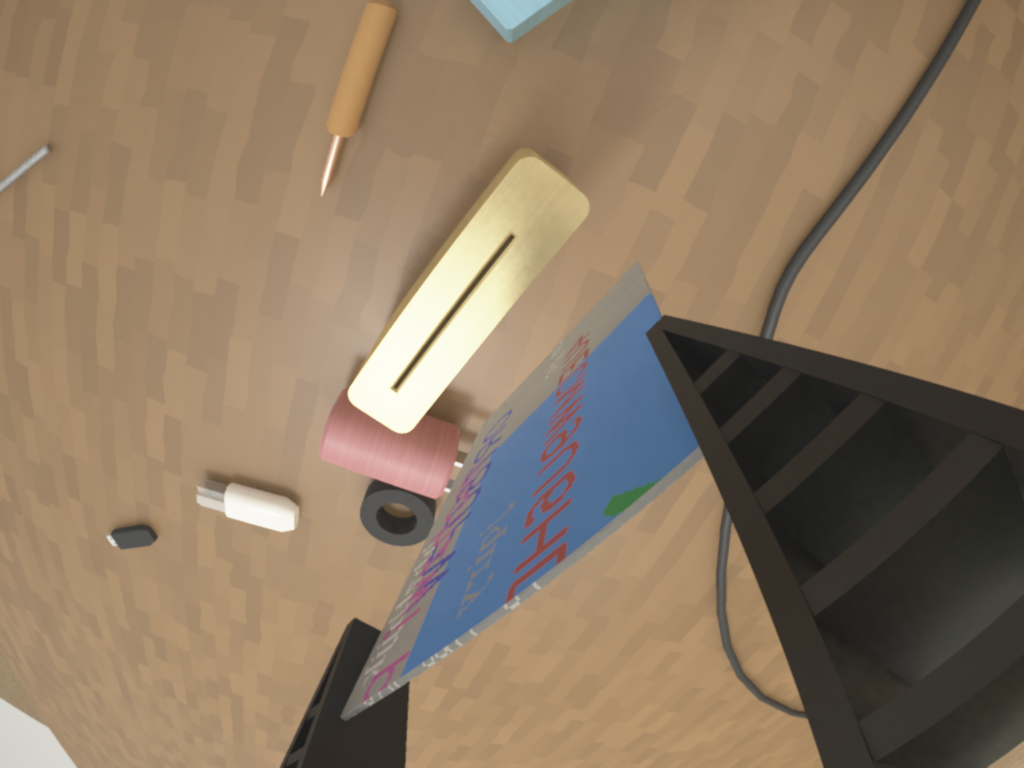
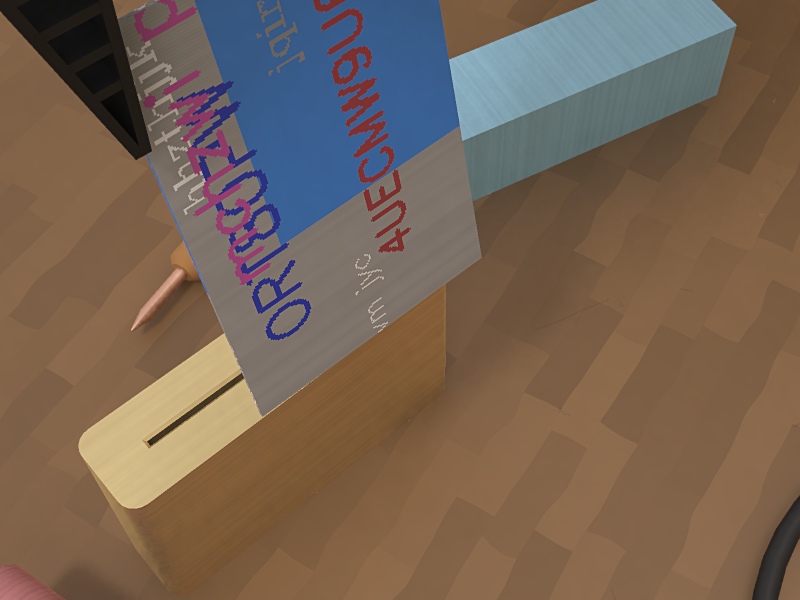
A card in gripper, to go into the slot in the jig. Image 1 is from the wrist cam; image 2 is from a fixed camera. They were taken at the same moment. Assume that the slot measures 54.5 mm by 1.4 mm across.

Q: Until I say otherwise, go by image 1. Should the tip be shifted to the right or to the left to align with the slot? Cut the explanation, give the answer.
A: left
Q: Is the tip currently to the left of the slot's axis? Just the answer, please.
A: no
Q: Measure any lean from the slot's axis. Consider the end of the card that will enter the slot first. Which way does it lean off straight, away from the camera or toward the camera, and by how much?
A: Away from the camera, 5°
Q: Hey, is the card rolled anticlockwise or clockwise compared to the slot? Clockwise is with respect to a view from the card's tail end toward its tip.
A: clockwise
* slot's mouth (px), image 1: [449, 316]
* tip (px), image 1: [556, 348]
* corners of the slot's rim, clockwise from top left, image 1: [508, 237], [513, 240], [398, 388], [394, 385]
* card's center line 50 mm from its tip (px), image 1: [527, 451]
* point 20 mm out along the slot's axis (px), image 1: [440, 347]
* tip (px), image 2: [375, 333]
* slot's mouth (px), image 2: [255, 364]
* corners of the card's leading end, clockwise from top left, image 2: [266, 410], [473, 259], [476, 261], [269, 413]
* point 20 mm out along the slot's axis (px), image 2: [242, 312]
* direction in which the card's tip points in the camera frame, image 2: [0.17, 0.65, 0.74]
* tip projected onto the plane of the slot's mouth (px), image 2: [379, 385]
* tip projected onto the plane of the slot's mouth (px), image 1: [550, 318]
